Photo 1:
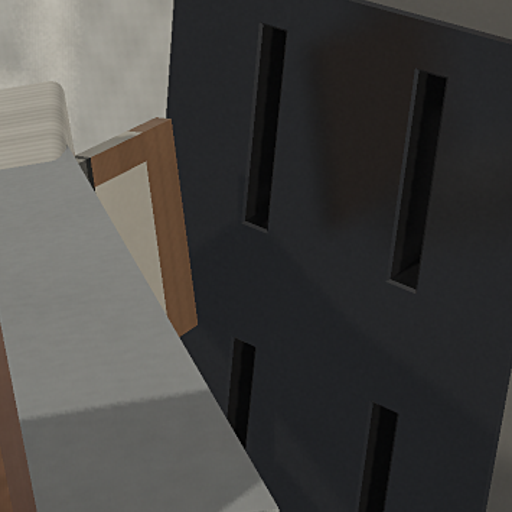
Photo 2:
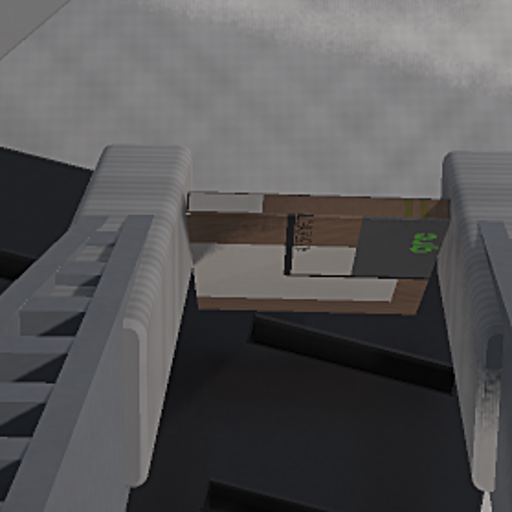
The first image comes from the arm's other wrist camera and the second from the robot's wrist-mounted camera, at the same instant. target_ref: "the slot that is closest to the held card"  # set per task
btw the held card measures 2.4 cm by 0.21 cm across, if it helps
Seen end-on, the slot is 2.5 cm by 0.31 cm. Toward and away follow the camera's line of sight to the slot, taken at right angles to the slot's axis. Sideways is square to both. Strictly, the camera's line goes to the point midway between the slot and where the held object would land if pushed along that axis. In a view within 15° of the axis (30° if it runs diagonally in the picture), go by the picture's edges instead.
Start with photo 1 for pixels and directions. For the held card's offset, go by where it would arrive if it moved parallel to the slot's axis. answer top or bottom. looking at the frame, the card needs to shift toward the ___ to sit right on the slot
top
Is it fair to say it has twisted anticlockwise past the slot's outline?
Yes
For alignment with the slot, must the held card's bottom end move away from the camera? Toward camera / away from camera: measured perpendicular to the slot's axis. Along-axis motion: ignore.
No
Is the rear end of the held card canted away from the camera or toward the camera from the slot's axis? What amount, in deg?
1 degree away
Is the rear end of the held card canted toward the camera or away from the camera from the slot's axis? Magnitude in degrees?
1 degree away
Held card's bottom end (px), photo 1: [178, 221]
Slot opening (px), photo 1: [263, 130]
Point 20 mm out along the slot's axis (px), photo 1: [158, 185]
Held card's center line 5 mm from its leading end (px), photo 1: [150, 237]
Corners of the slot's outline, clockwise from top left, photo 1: [261, 25], [284, 32], [265, 230], [243, 221]
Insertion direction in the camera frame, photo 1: [0.65, -0.25, 0.71]
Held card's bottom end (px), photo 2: [307, 302]
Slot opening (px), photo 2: [353, 354]
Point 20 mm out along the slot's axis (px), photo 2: [366, 312]
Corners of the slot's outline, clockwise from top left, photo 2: [255, 315], [457, 367], [451, 393], [248, 340]
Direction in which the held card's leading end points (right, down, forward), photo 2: [-0.07, 0.48, 0.87]
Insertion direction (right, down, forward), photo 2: [-0.08, 0.47, 0.88]
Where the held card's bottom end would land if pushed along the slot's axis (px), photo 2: [302, 335]
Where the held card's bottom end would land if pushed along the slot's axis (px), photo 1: [253, 178]
